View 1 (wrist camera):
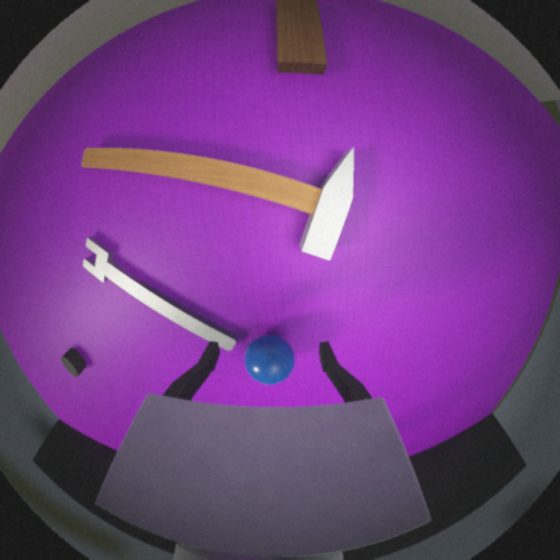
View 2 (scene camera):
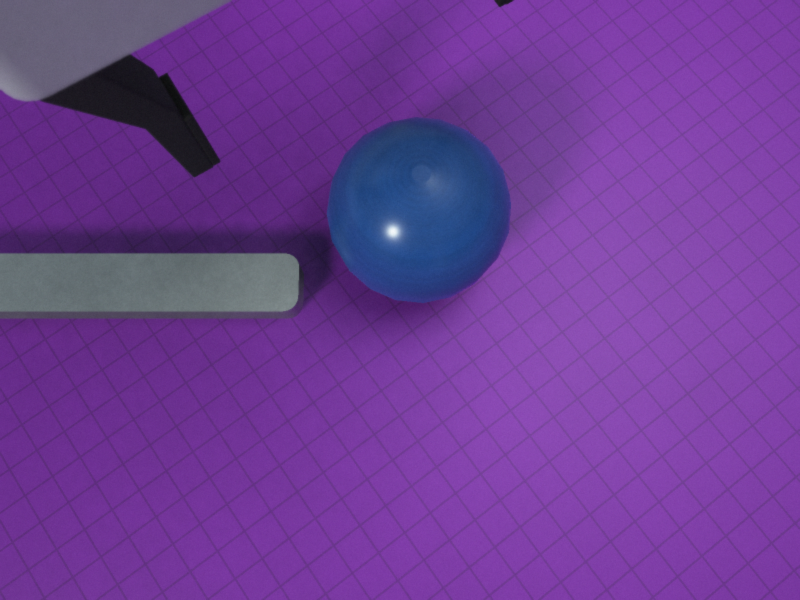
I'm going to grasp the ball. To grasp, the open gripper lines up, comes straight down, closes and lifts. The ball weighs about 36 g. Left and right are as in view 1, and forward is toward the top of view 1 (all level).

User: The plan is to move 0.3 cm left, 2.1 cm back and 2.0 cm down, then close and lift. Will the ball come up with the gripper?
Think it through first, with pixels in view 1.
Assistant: Open fingertips: (225, 351) and (310, 351)
Their height above the table: 2.7 cm
Way in: clear.
The fingers overlap it by 2.0 cm from their tips.
Width at the pads: 4.4 cm
Once gripped, the pads press on it about 20° from head-on.
Weight: about 36 g
Center of mass: (269, 359), 1.2 cm horizontally from the middle of where it's gripped
The pads can hold that.
Answer: Yes

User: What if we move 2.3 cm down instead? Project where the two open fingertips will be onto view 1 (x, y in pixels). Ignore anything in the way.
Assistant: (225, 331) and (314, 330)

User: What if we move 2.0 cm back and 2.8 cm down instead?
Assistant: (229, 345) and (312, 345)

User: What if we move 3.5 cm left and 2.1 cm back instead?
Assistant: (186, 362) and (274, 367)

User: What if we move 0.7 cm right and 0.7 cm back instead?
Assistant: (229, 354) and (326, 353)
